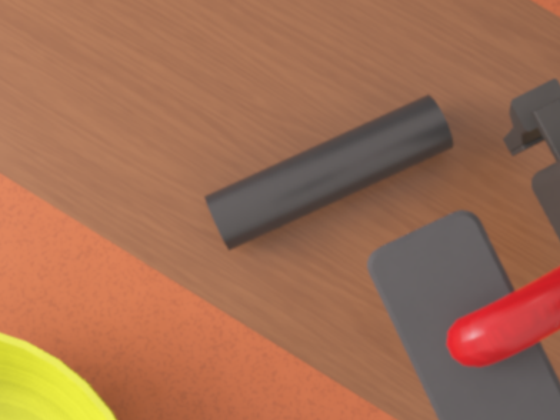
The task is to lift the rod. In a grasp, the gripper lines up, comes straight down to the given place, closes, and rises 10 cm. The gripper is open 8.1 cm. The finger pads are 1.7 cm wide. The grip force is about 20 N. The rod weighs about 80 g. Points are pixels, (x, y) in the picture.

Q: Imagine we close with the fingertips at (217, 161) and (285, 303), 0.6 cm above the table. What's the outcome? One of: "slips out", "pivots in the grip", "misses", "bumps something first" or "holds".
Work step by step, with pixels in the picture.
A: Way in: clear.
The fingers overlap it by 2.5 cm from their tips.
Width at the pads: 3.1 cm
Once gripped, the pads press on it head-on.
Weight: about 80 g
Center of mass: (329, 172), 4.9 cm horizontally from the middle of where it's gripped
The pads can hold that.
Answer: holds
